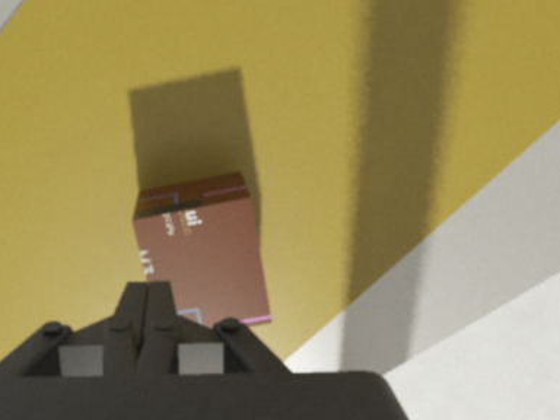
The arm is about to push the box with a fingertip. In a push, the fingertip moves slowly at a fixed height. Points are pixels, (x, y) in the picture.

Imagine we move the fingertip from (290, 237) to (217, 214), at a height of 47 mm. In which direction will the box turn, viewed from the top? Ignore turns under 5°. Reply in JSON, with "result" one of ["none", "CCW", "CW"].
{"result": "CCW"}
